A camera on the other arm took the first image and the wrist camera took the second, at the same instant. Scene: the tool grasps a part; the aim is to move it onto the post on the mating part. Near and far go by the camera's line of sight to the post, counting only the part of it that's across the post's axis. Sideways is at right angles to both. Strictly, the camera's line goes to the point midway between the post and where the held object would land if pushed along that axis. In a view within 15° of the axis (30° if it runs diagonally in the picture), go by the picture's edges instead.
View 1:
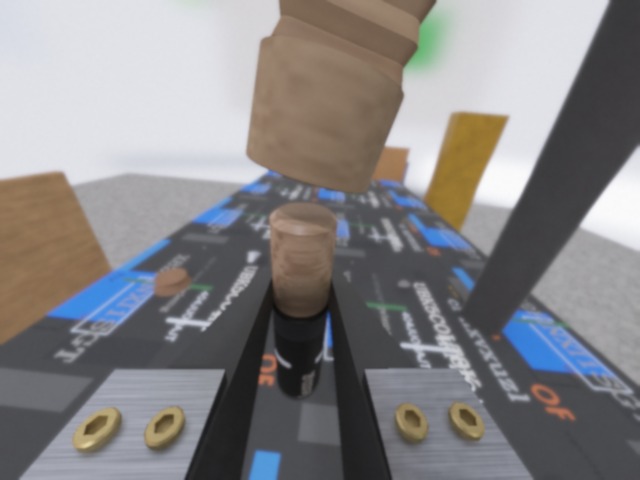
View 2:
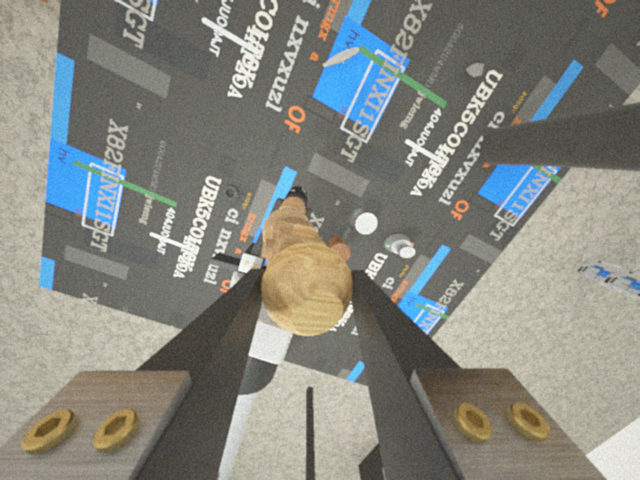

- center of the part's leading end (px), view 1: (308, 170)
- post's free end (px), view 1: (304, 212)
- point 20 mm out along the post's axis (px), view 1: (306, 146)
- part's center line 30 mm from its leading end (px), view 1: (345, 32)
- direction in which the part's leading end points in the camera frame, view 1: [-0.29, 0.85, 0.43]
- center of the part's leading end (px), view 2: (287, 230)
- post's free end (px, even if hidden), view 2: (289, 220)
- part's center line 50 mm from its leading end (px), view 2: (299, 265)
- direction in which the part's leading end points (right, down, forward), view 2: [-0.26, -0.38, 0.89]
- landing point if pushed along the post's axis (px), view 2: (289, 224)
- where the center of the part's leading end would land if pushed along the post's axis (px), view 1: (306, 217)
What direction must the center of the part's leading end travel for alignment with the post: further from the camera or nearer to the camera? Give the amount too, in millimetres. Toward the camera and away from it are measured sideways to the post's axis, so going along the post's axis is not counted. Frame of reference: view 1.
further, 3 mm
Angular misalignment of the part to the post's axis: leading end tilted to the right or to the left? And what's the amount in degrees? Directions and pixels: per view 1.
left, 13°
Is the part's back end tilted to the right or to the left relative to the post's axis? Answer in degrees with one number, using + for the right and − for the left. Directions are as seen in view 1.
+13
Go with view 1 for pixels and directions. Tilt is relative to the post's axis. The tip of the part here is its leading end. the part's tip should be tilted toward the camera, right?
no
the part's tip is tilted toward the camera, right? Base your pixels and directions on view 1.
yes
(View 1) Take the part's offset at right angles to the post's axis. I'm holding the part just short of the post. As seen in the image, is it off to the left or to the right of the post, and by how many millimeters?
To the right, 1 mm
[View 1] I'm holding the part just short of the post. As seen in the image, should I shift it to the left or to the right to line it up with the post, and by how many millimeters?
To the left, 1 mm
